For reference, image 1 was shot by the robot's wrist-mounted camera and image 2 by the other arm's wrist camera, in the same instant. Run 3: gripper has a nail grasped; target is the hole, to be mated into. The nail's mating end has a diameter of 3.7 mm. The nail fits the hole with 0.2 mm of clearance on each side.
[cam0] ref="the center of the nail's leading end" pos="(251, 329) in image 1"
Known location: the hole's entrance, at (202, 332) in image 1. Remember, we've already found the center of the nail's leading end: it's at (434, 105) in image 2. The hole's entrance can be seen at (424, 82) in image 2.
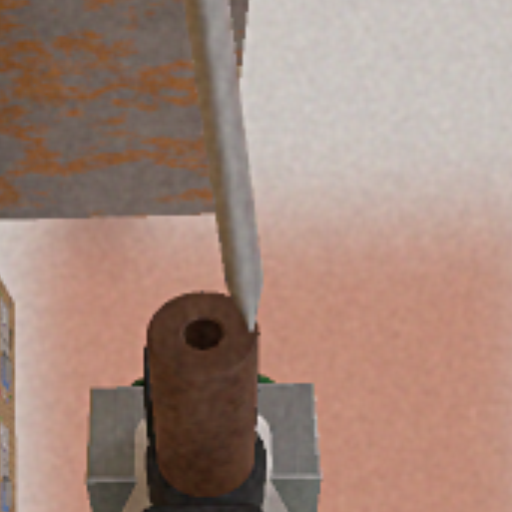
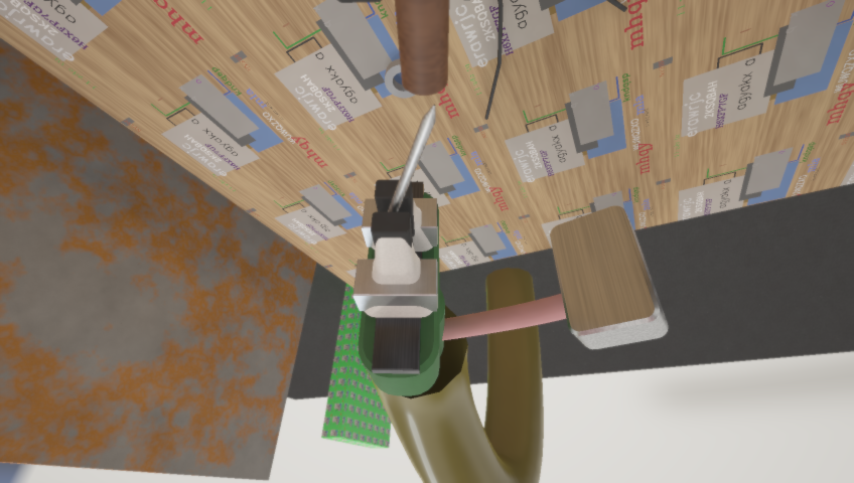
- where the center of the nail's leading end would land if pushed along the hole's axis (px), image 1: (250, 350)
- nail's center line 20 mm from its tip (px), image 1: (225, 144)
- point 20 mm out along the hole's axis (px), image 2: (426, 141)
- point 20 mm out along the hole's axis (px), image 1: (199, 191)
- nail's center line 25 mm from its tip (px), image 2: (412, 162)

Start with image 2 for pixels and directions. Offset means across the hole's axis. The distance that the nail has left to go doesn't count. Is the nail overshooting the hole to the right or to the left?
right

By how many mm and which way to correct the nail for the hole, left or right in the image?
2 mm left

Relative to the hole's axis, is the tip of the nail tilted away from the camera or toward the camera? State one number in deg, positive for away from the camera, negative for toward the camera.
-7.6
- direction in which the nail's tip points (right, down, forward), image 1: [0.16, 0.77, 0.62]
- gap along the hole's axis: 3 mm
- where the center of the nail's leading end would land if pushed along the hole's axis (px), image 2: (434, 93)

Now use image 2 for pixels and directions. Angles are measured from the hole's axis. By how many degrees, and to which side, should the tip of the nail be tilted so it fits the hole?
16.8° to the left

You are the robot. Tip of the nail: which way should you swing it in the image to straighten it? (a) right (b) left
b

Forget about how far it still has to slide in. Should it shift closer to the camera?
No

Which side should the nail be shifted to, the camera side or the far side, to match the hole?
The far side, 5 mm.

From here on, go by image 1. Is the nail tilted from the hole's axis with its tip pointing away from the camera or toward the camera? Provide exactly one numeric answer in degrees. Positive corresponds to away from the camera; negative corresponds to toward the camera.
-16.9

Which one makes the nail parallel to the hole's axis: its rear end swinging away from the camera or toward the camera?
toward

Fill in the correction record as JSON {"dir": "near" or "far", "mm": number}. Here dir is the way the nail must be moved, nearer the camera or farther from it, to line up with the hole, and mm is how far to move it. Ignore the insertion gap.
{"dir": "far", "mm": 2}
